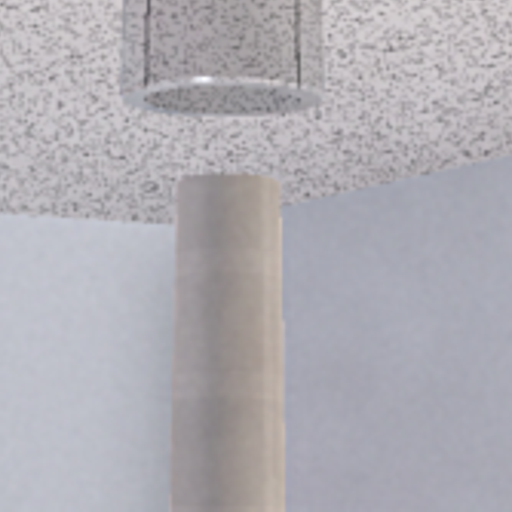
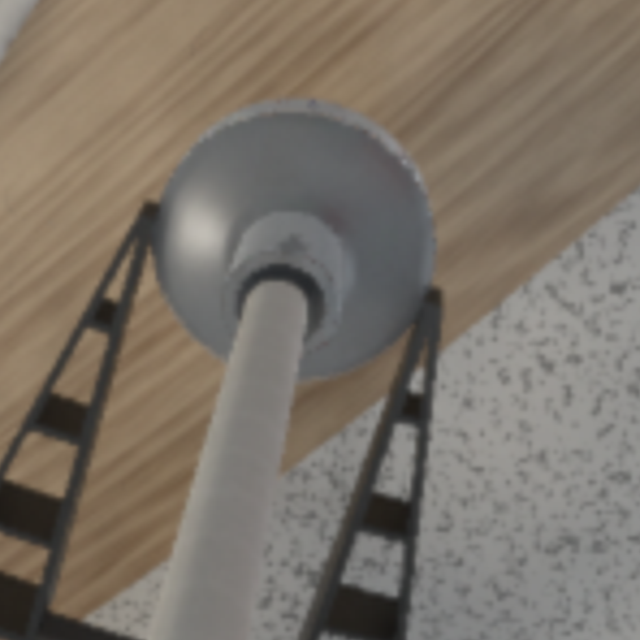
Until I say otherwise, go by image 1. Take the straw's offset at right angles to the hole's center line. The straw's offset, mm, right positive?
0.6 mm
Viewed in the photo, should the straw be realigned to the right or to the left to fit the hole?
Left
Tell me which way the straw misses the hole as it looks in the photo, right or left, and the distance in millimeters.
Right, 0.6 millimeters
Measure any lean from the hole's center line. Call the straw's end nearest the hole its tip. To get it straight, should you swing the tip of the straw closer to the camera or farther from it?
closer
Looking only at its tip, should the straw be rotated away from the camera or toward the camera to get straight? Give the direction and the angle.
Toward the camera, 6°
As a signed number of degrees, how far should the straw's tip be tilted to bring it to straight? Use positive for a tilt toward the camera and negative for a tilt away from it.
+6°
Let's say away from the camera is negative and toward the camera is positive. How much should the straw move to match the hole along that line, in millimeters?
+2.0 mm
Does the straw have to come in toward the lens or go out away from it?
in
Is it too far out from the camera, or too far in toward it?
Too far out from the camera, 2.0 mm.
